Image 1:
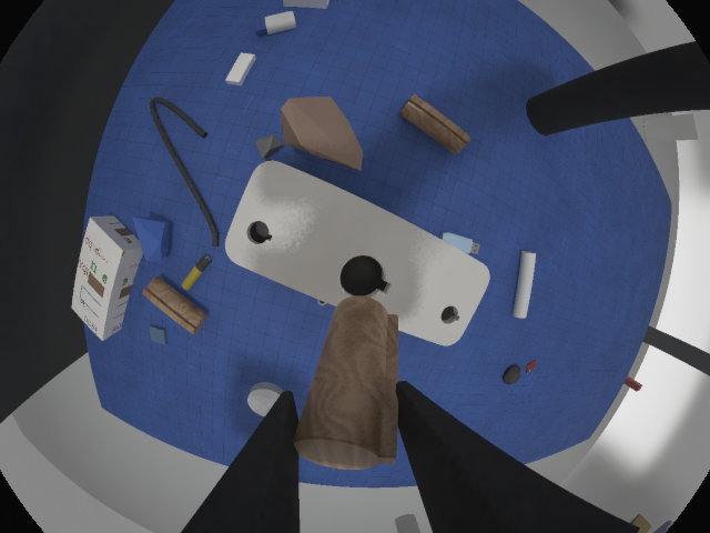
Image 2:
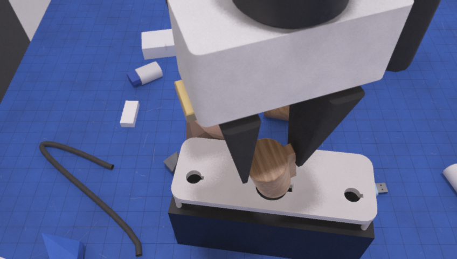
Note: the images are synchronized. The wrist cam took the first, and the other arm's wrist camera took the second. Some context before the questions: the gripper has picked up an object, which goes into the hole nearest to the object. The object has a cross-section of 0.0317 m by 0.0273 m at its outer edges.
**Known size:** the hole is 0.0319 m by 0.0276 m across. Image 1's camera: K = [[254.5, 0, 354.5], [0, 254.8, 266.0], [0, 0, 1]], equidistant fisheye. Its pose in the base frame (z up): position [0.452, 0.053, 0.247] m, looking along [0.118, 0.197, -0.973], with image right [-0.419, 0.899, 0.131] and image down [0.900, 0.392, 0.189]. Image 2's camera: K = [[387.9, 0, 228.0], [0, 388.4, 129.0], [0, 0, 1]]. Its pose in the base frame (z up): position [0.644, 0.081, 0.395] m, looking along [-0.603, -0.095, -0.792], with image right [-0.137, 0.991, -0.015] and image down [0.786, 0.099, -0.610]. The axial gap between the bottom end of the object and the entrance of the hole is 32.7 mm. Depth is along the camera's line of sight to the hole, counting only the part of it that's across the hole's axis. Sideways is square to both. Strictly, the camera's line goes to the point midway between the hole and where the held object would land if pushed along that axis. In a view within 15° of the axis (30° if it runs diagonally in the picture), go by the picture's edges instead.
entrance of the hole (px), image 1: x=362, y=278
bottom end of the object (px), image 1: x=361, y=318
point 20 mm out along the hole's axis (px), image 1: x=368, y=286
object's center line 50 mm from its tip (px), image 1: x=345, y=403
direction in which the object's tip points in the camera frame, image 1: [0.13, -0.45, 0.89]
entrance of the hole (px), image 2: x=271, y=185
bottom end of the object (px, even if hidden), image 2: x=273, y=180
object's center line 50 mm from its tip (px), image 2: x=268, y=166
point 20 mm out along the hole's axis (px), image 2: x=273, y=173
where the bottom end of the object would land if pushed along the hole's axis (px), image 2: x=270, y=199
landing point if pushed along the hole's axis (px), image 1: x=352, y=298

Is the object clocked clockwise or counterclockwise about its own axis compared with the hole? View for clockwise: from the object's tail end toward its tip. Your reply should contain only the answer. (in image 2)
counterclockwise

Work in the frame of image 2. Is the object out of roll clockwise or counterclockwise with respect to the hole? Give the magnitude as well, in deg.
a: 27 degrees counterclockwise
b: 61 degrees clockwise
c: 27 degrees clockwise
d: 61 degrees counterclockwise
a

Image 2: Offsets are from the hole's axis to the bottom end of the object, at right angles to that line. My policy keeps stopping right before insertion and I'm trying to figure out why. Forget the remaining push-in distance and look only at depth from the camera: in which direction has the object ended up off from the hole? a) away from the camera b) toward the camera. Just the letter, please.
b

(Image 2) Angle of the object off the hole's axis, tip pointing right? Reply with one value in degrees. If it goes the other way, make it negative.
5

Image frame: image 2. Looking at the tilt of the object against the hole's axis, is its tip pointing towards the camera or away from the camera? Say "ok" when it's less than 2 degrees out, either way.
away

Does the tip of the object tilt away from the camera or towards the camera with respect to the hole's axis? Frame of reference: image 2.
away
